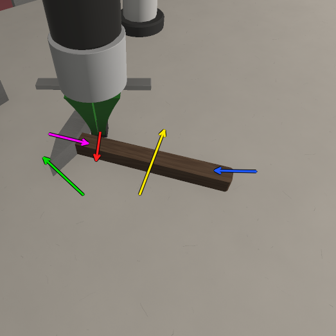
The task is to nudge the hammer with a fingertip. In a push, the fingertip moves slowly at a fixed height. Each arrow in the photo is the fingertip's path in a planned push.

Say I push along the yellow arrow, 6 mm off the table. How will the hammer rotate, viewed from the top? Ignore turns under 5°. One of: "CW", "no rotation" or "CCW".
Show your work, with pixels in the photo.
The push goes from (139, 194) to (164, 130).
In the photo, it goes mostly up.
The center of mass is at (80, 140).
The push's line passes right of the center of mass.
Pushing up, right of the center of mass, turns it counterclockwise.
Answer: CCW
